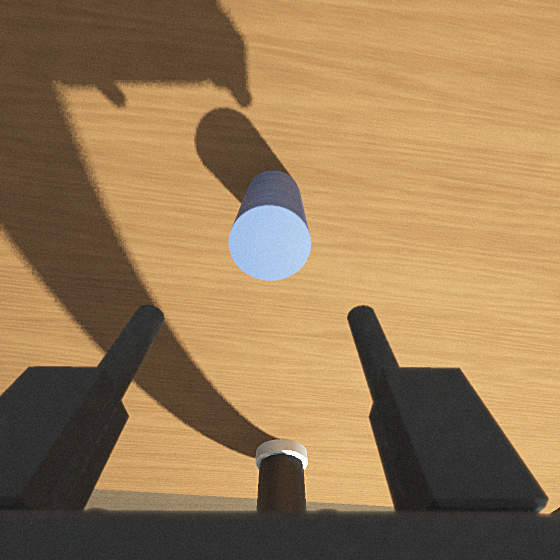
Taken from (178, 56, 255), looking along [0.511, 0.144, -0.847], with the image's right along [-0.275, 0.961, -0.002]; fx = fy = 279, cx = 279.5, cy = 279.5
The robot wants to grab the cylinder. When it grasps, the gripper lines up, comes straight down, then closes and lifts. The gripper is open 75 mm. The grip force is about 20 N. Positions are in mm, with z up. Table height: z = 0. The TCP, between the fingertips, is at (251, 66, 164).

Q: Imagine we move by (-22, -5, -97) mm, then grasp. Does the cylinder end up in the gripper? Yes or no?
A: No

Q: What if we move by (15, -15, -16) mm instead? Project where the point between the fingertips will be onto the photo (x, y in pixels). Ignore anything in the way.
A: (220, 308)

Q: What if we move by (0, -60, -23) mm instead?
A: (130, 251)
